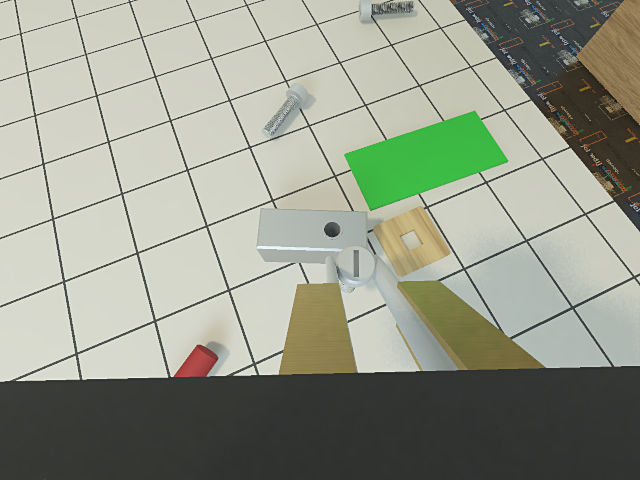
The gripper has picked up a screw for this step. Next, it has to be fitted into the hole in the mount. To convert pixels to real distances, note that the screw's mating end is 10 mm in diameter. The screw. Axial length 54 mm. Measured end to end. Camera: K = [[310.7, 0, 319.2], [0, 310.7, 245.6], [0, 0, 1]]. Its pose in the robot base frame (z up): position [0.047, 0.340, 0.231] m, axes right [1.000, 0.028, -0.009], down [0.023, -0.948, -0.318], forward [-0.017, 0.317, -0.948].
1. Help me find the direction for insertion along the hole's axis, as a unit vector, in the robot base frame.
[0.00, 0.00, -1.00]
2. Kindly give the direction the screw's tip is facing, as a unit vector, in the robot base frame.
[0.00, 0.00, -1.00]
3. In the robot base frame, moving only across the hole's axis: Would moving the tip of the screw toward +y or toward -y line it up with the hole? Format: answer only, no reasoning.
+y
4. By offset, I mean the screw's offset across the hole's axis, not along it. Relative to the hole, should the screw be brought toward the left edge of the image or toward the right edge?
It should be brought toward the left edge.
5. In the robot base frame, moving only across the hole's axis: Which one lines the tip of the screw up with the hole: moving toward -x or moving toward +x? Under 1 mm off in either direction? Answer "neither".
-x
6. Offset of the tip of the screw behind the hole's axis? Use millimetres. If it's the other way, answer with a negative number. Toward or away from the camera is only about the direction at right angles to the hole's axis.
-36
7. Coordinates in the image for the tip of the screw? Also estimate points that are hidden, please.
(347, 285)
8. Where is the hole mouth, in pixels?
(332, 229)
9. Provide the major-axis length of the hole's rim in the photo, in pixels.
17 px
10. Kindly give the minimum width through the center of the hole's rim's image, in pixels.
15 px
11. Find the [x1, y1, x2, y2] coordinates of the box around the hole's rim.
[324, 221, 340, 237]
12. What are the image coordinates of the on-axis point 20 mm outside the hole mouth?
(333, 217)
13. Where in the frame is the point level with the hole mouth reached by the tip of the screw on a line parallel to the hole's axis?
(347, 286)
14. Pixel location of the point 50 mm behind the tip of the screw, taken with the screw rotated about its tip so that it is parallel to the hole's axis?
(355, 265)
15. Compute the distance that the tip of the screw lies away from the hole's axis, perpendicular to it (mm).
40 mm
